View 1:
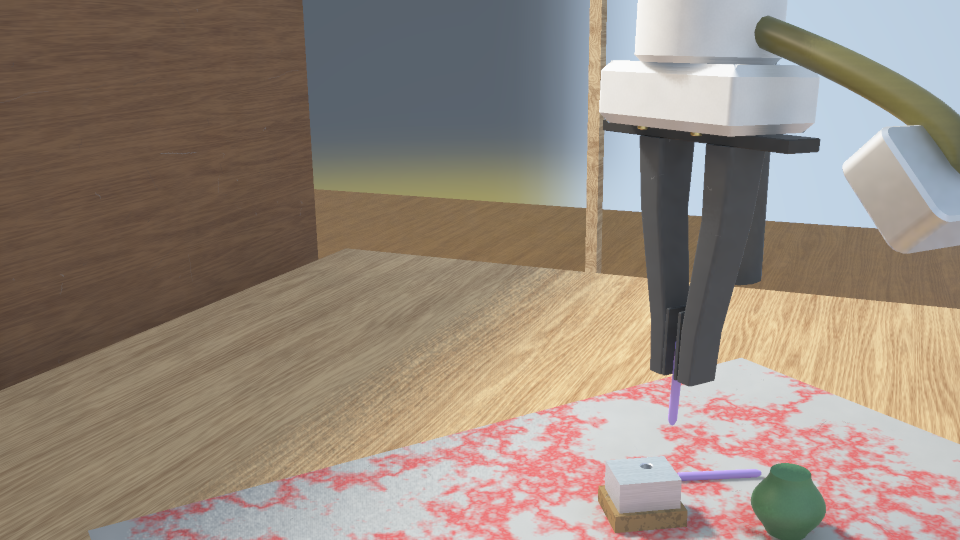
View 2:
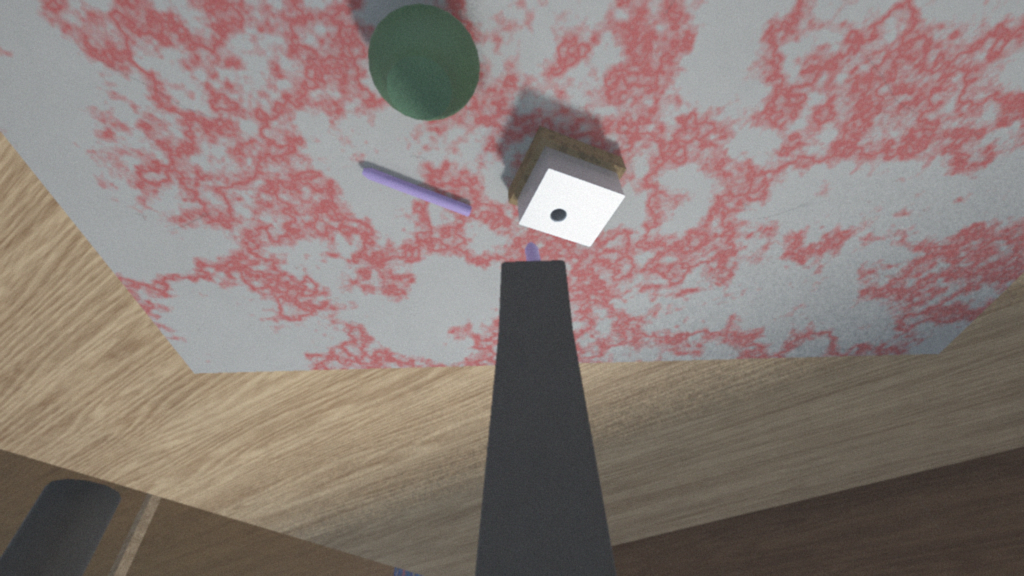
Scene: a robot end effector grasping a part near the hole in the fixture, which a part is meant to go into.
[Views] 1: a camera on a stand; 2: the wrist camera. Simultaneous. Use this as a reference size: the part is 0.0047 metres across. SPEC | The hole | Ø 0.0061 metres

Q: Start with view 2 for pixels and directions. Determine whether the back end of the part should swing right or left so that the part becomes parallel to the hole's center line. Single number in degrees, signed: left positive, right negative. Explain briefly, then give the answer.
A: Tip at (530, 245)
10 mm back along its center line: (534, 261)
If it were straight, that would be at (532, 264)
The difference has a component of 1.9 px right
At about 2.99 px/mm, that's 1.9 / 2.99 = 0.6 mm
Its back end leans asin(0.6 / 10) = 3° that way, so its tip points left
Answer: 3

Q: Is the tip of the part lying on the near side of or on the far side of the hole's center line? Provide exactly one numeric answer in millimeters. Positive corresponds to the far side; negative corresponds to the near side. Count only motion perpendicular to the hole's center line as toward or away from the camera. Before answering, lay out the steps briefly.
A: View 2: tip at (530, 245), hole at (558, 215)
View 1: tip at (671, 423), hole at (646, 465)
Let g be the gap along the axis, d the offset away from view 2's camera, and s the offset to the right in view 2
s ≈ -11.5 mm
In view 2 it looks 8.4 mm out along the axis: 0.61 g + 0.79 d + 0.04 s = 8.4
In view 1 it looks 22.1 mm out along the axis: 0.89 g + 0.29 d - 0.35 s = 22.1
Solving: g = 22.3 mm, d = -6.0 mm
Answer: -6.0

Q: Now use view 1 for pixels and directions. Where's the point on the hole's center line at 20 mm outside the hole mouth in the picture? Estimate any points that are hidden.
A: (647, 430)

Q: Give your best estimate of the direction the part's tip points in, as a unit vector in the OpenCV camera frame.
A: [-0.01, 0.92, 0.38]

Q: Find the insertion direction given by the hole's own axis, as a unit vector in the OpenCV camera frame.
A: [0.01, 0.97, 0.26]

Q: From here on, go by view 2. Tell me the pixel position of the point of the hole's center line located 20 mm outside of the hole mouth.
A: (564, 249)

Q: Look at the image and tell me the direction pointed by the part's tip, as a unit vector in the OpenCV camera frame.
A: [-0.08, -0.62, 0.78]

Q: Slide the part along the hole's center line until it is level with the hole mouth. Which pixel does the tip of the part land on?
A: (527, 207)

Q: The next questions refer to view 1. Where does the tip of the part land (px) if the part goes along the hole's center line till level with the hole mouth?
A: (670, 463)

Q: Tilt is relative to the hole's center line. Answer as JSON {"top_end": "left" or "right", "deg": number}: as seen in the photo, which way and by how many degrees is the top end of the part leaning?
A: {"top_end": "right", "deg": 3}

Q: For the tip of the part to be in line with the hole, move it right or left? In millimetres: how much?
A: 11.9 mm left

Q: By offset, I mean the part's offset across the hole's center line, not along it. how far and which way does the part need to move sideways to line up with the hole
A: 11.9 mm left
